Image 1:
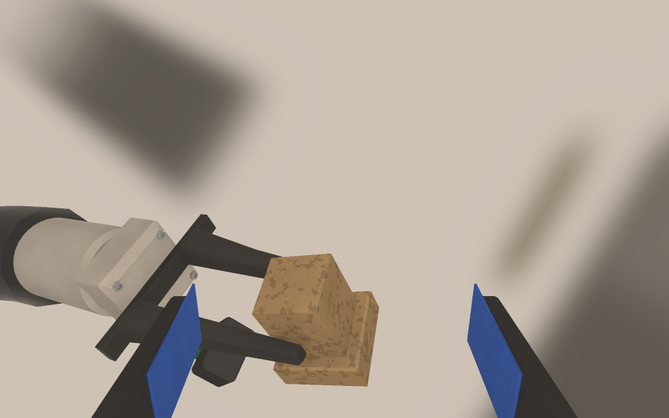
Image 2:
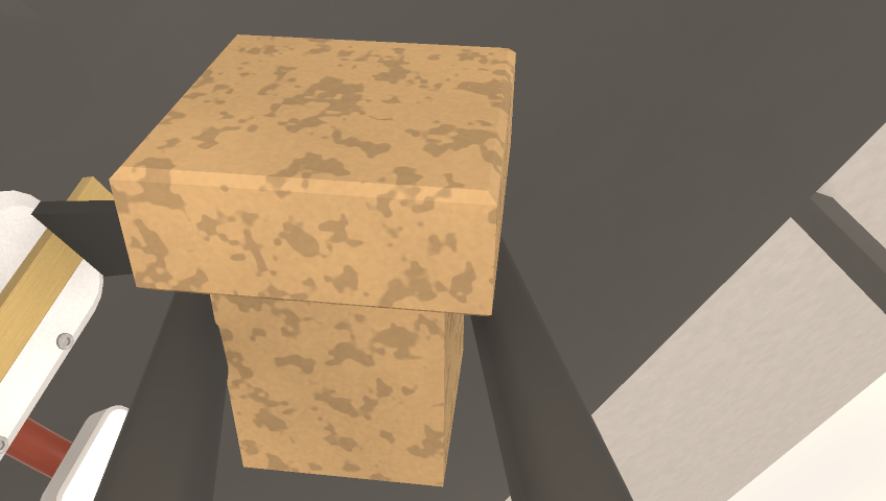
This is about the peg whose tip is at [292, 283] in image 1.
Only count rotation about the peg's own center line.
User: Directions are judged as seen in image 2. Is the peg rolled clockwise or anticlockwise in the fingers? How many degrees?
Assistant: clockwise, 13.6 deg

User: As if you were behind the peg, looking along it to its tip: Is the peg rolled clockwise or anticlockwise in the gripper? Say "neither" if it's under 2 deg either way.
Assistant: clockwise

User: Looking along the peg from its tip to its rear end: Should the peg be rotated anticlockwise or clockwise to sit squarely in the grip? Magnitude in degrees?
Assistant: clockwise, 13.6 deg

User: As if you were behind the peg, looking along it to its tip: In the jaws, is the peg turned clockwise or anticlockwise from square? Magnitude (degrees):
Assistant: clockwise, 13.6 deg
